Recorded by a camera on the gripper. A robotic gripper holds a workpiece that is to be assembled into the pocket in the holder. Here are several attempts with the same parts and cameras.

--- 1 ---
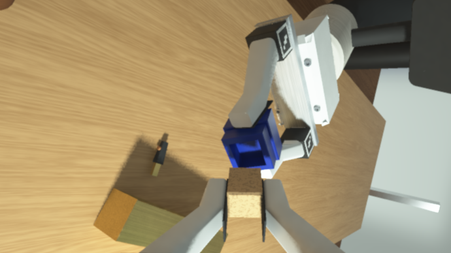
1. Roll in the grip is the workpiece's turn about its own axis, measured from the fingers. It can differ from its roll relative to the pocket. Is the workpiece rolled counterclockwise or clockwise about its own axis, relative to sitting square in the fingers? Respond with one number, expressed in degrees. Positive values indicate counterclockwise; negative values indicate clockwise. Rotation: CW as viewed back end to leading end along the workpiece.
0

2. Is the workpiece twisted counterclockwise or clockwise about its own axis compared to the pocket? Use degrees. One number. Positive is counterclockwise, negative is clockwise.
-19

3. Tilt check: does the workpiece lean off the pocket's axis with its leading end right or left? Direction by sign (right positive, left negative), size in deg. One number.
-11
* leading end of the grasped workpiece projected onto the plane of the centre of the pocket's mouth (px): [250, 162]

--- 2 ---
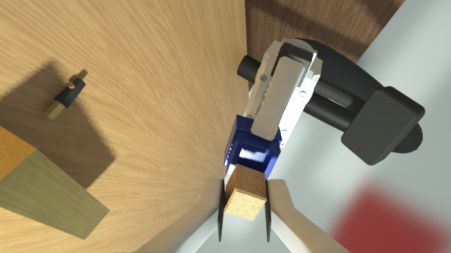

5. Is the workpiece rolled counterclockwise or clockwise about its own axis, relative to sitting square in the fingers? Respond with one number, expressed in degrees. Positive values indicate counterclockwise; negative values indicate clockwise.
-22

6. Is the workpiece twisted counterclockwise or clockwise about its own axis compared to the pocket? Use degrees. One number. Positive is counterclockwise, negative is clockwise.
-5

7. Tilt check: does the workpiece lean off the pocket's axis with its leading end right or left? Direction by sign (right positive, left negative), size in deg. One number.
1
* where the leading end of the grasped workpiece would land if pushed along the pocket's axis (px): [244, 167]

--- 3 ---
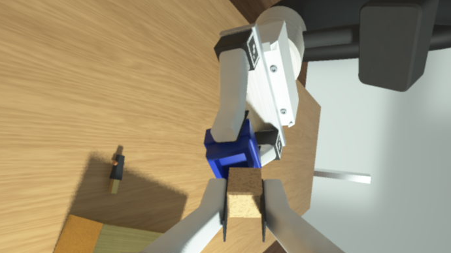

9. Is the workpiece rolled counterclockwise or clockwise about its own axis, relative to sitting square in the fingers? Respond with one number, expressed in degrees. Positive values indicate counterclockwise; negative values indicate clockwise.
0

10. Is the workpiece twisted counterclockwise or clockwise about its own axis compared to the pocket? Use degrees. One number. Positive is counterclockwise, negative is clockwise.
-17

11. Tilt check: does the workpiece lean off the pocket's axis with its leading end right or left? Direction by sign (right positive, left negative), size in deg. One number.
1
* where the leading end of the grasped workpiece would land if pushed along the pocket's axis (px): [244, 167]

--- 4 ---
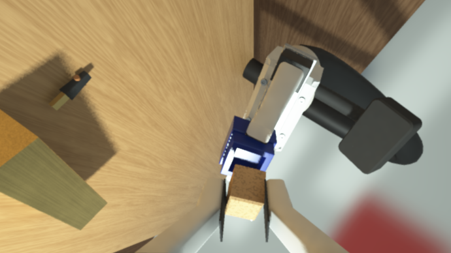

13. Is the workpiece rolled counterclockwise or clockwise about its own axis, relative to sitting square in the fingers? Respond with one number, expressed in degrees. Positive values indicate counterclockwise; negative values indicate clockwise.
-14

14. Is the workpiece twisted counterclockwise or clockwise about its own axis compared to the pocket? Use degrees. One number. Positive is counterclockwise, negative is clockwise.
5

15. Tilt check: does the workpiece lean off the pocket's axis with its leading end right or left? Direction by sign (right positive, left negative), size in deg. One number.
4
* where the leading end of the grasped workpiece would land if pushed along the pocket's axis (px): [247, 161]

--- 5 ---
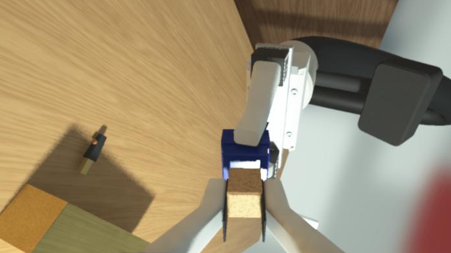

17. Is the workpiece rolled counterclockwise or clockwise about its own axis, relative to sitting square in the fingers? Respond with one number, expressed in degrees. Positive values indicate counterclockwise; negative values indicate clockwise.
0

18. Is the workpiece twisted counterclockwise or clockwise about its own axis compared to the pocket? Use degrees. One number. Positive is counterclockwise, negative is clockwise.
0

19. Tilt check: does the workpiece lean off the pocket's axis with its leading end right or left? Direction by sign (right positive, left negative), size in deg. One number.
0
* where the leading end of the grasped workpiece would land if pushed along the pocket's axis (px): [245, 173]

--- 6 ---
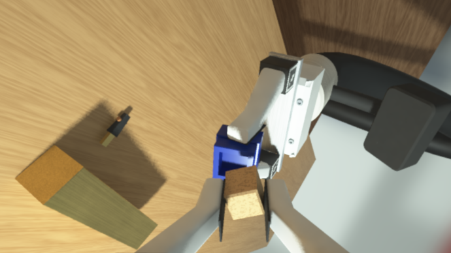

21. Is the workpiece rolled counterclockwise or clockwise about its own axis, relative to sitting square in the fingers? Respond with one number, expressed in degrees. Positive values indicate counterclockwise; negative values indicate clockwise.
16

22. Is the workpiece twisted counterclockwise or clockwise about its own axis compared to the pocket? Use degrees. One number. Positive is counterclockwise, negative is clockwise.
22

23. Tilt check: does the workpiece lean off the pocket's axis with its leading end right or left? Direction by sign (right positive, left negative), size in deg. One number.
-10
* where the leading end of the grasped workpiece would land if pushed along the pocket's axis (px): [250, 162]

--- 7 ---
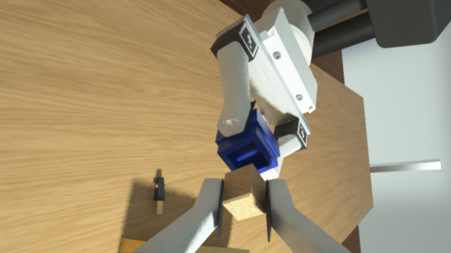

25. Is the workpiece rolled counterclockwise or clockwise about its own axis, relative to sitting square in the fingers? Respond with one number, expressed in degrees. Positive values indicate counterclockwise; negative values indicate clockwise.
30

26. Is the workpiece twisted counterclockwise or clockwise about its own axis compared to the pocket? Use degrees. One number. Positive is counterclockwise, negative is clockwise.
-2

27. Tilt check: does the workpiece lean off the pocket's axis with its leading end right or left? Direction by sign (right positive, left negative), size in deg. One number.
2
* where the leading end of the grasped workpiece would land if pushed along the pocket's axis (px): [246, 167]

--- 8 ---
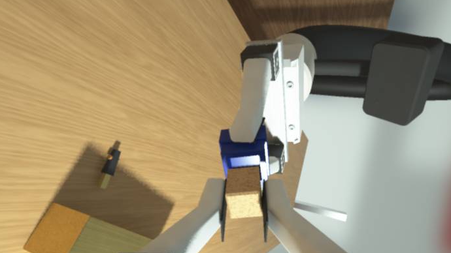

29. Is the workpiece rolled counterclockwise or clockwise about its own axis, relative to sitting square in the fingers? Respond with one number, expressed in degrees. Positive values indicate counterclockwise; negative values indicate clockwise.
8

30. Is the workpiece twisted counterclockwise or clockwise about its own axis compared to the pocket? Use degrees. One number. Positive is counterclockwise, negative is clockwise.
0

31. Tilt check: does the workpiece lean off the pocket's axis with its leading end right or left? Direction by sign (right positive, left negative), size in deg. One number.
0
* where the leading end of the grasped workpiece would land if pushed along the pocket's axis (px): [245, 169]
